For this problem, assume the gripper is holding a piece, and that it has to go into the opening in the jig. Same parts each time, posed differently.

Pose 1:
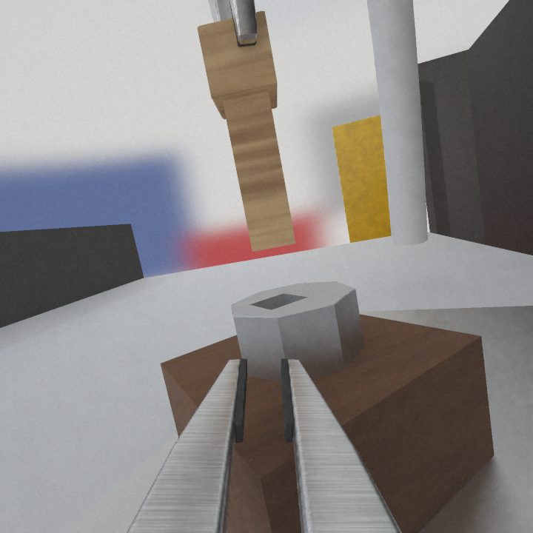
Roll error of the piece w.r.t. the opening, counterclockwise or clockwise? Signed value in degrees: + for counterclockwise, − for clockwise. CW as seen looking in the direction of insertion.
-33

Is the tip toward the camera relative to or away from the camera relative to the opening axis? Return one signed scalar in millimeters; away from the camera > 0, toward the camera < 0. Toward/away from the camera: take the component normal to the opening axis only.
+1

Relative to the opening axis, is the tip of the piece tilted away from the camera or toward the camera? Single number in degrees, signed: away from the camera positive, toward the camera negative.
0
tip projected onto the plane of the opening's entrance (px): (284, 299)
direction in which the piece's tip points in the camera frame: [0.19, 0.97, 0.13]
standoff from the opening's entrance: 26 mm

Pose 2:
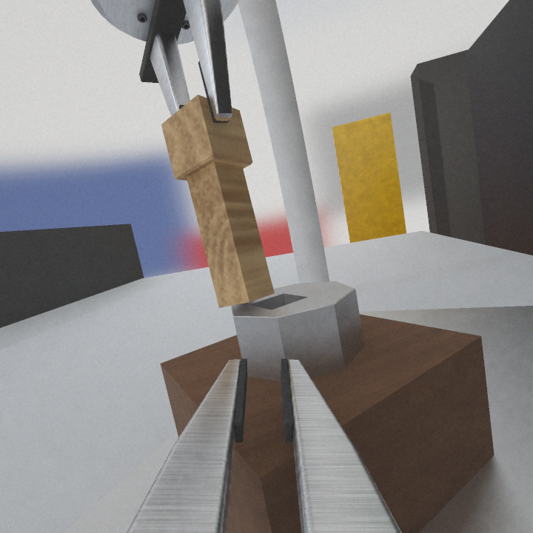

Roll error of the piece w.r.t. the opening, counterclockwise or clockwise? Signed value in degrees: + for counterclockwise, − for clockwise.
+23

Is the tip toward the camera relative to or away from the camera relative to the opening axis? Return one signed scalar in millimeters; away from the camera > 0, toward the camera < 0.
+2

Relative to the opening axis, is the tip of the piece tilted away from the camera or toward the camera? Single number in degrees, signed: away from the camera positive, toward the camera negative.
-8
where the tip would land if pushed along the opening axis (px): (248, 306)
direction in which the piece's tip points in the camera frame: [0.24, 0.97, -0.01]
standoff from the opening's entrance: 3 mm

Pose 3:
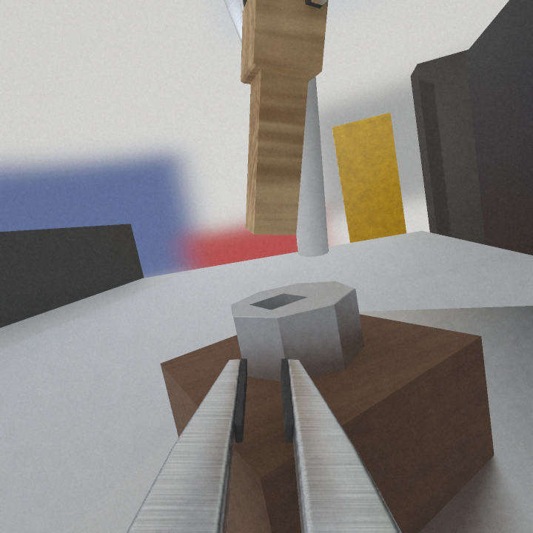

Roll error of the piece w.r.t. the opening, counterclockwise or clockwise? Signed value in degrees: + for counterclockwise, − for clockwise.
-18

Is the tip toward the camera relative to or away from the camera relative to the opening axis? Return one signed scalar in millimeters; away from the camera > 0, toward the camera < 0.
+1

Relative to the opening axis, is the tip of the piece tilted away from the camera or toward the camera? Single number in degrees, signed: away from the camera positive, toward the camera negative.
+8
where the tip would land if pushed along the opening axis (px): (282, 299)
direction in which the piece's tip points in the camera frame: [-0.05, 0.96, 0.26]
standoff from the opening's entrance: 34 mm

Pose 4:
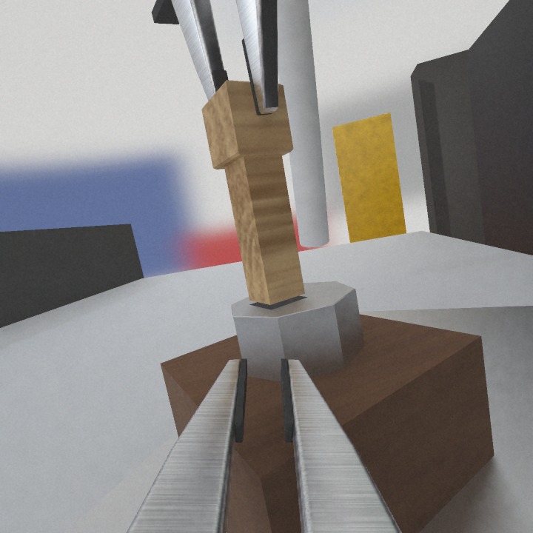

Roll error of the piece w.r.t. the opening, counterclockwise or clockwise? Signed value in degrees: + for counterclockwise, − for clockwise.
0

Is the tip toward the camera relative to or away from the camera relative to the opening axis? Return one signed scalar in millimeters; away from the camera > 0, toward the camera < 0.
0

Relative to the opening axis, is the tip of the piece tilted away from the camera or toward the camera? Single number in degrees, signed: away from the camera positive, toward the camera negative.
0
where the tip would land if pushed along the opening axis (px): (277, 300)
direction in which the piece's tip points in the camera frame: [0.18, 0.98, 0.13]
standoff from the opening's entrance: 2 mm

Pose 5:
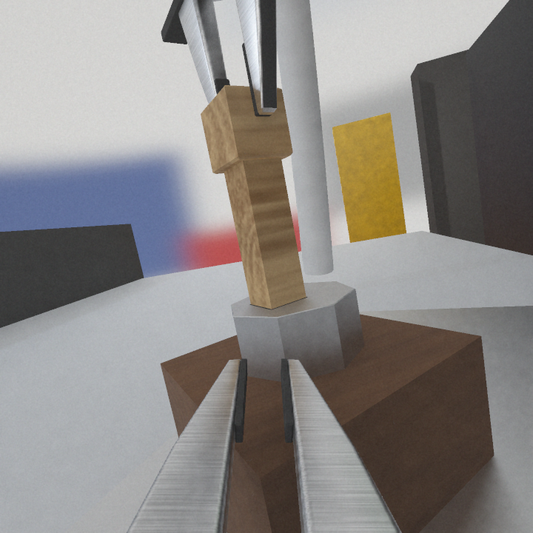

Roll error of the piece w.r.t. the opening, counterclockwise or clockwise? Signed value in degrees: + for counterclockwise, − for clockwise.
0

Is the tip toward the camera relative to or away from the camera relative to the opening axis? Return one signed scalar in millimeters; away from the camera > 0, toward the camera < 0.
0

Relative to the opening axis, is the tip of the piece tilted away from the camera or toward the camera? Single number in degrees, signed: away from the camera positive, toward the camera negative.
0
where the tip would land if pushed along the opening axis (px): (277, 301)
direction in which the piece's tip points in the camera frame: [0.19, 0.97, 0.13]
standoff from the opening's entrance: 0 mm

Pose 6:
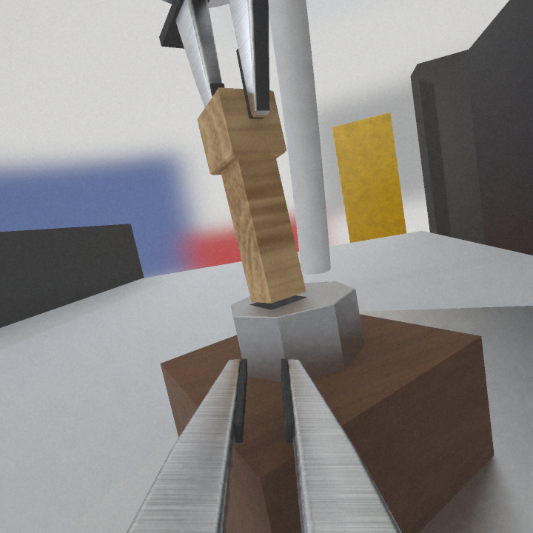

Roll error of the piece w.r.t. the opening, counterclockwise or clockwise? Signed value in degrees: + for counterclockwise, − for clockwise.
0

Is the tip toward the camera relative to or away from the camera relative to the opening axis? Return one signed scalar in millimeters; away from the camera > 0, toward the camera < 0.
0

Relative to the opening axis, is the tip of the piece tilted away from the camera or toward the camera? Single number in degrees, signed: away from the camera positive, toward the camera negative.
-4
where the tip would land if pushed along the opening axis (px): (278, 300)
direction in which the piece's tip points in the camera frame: [0.23, 0.97, 0.06]
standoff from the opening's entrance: 2 mm

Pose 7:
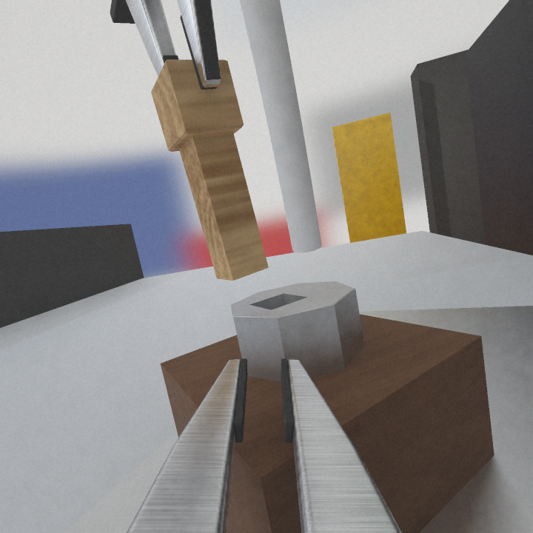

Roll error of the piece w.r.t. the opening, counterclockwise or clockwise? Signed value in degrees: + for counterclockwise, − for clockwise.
0

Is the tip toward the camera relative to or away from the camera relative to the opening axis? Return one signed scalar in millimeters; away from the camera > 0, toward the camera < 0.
+6

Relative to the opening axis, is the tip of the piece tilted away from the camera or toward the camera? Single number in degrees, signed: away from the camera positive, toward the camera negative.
+2
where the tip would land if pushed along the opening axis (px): (248, 303)
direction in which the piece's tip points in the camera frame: [0.25, 0.95, 0.17]
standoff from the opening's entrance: 16 mm
